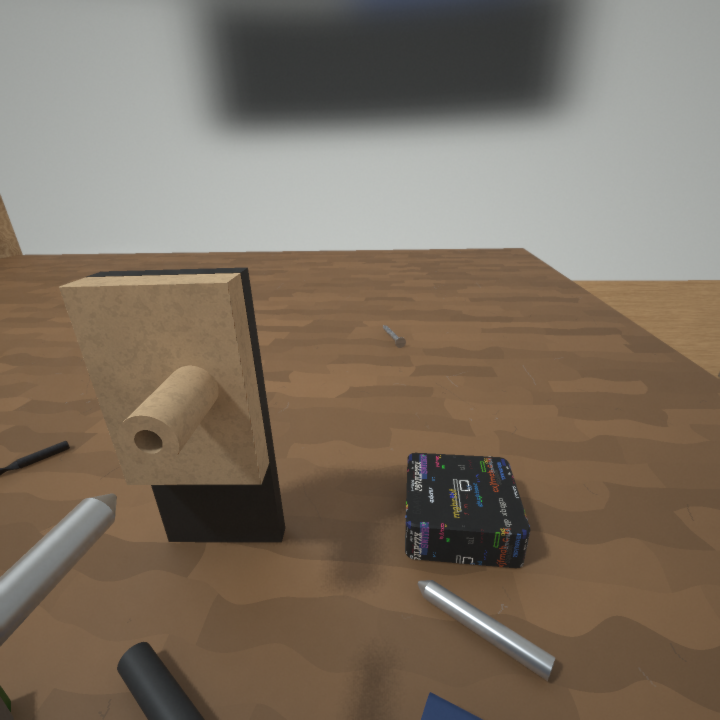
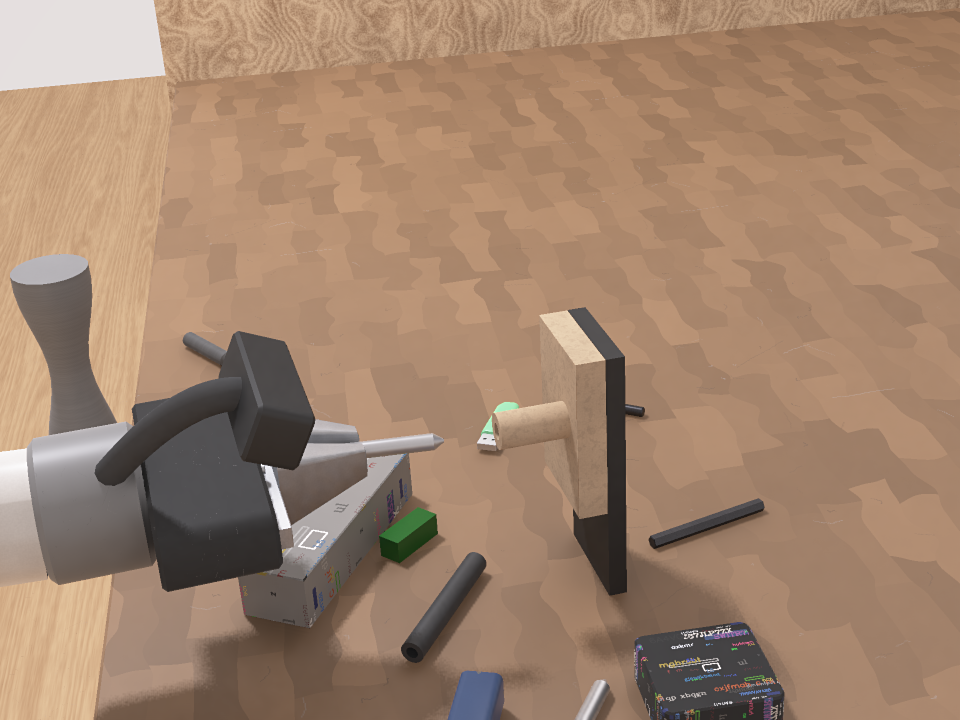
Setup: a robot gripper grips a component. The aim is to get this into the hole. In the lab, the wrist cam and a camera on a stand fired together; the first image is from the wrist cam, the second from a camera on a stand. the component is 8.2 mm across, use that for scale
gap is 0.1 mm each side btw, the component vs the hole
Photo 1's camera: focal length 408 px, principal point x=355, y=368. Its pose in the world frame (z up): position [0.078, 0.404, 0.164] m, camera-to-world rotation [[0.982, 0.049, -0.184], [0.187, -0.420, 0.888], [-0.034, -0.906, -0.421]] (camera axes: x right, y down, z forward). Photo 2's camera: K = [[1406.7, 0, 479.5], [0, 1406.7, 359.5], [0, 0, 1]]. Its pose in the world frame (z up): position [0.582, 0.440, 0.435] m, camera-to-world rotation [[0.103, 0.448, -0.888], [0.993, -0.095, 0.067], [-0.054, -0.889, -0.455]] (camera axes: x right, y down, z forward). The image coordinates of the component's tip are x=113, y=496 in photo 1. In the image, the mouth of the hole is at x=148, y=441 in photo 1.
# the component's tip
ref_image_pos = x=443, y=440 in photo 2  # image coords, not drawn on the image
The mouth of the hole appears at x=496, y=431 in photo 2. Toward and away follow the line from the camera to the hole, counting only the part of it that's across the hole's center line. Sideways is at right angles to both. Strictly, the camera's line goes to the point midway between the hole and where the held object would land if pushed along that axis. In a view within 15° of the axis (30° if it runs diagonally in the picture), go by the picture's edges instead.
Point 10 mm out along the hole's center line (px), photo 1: x=130, y=463
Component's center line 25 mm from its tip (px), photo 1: x=13, y=597
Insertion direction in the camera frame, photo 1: [0.03, -0.42, 0.91]
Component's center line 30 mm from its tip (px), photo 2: x=380, y=447
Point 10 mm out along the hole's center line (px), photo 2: x=476, y=435
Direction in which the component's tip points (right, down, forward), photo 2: [0.99, -0.11, 0.06]
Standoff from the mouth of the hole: 28 mm
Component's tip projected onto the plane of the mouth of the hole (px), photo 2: x=500, y=430
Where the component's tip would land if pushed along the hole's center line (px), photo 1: x=167, y=429
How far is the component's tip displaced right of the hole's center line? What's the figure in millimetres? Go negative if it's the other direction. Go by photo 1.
2
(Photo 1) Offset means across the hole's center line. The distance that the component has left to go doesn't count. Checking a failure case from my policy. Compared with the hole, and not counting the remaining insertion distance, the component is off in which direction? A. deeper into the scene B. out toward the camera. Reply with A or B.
B
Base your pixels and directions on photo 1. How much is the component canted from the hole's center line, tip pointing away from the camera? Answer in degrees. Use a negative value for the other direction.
-7
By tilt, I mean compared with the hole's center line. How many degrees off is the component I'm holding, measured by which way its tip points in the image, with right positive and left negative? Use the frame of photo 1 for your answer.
5°
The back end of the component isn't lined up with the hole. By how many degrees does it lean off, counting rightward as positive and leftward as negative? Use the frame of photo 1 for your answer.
-5°
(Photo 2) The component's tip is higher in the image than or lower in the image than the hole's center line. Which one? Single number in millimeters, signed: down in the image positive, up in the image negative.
0
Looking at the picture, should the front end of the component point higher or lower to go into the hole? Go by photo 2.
higher
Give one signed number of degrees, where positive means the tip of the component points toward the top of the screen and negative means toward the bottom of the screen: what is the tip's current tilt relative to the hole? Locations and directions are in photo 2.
-3
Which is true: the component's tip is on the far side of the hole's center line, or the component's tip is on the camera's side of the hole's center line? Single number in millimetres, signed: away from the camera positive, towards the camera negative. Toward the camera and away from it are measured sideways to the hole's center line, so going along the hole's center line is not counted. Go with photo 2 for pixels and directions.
-8
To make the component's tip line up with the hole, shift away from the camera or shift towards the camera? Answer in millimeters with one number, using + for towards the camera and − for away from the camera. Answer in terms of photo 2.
-8
